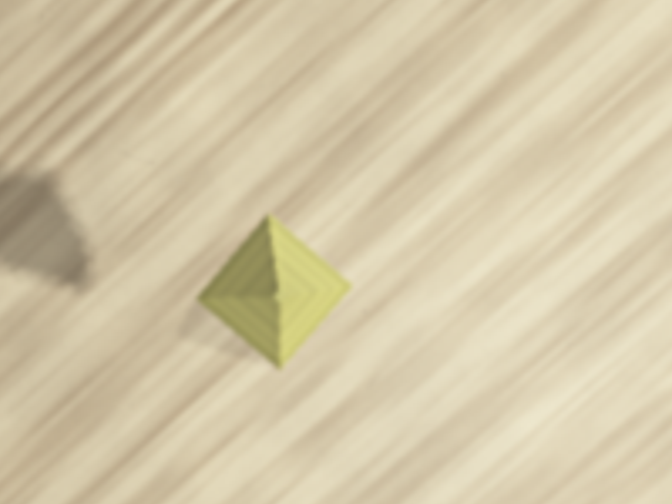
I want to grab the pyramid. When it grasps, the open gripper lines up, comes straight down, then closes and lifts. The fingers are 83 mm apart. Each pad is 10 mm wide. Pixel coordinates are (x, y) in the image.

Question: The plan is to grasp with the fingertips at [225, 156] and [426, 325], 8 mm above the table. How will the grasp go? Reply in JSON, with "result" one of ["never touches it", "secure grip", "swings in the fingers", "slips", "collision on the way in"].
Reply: {"result": "never touches it"}
